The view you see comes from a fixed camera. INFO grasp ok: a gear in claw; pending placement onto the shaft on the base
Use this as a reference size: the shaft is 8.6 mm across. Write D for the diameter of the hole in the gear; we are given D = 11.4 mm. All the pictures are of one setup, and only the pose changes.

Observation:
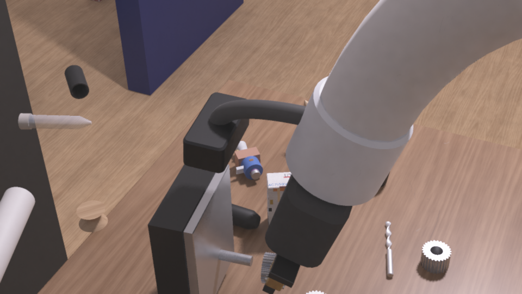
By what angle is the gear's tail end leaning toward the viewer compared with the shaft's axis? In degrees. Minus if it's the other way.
-3

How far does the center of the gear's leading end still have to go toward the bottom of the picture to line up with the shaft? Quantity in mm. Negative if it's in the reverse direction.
-3

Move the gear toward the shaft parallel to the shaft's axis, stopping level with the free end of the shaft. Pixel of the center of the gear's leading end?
(252, 265)

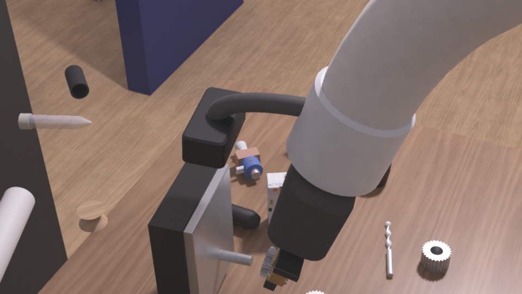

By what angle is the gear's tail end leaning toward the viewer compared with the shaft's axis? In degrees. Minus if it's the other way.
-3

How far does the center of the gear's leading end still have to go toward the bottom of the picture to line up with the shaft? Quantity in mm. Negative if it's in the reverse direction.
2

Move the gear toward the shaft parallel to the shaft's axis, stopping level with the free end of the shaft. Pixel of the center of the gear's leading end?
(251, 258)

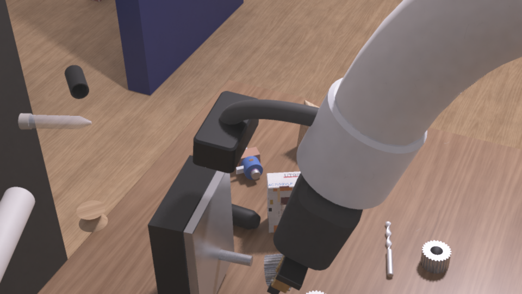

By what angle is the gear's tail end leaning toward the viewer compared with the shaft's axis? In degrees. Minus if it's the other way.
-3

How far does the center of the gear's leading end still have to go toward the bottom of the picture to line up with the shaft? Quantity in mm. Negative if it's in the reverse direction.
-5

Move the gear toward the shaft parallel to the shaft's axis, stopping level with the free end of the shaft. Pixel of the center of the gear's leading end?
(250, 267)

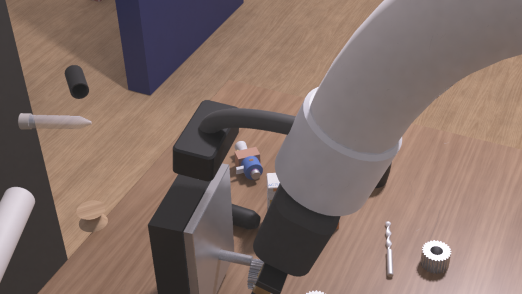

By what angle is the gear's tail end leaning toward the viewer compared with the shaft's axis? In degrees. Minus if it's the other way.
-1

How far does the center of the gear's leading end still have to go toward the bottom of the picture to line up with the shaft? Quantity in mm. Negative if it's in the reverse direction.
-10

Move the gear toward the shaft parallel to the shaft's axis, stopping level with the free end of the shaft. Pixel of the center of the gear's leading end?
(251, 273)

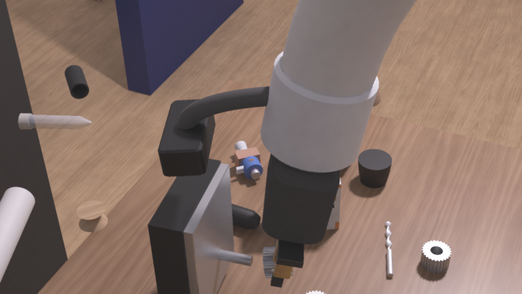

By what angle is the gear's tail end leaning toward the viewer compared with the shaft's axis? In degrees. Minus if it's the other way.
-2

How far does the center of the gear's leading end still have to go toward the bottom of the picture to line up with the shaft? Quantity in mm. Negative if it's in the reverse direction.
1

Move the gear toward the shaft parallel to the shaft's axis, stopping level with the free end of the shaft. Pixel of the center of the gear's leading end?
(251, 259)

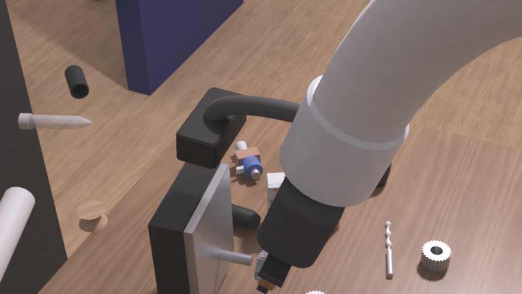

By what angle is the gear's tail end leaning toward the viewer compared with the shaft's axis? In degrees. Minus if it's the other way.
2

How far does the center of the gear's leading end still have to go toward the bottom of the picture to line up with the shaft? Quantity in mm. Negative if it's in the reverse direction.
-2

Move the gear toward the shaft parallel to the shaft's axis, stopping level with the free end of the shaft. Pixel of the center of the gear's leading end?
(250, 263)

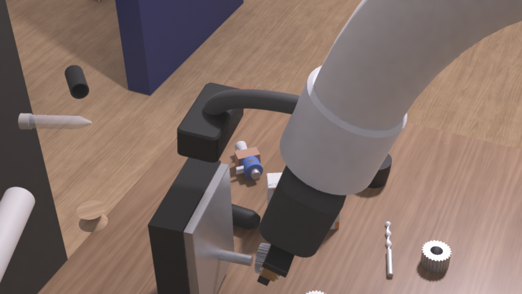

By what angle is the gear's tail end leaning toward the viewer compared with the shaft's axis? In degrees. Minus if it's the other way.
0

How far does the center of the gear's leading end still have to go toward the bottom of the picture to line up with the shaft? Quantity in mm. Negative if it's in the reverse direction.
4

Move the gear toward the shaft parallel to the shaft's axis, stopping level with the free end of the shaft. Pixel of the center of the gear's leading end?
(253, 256)

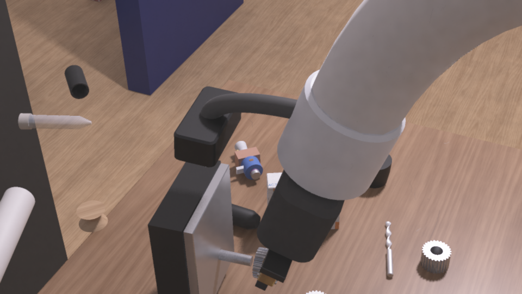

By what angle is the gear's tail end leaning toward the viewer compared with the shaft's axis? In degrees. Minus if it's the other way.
0

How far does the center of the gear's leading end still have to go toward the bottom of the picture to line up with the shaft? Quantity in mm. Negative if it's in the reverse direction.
0

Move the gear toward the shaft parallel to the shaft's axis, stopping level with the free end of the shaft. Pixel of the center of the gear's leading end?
(251, 261)
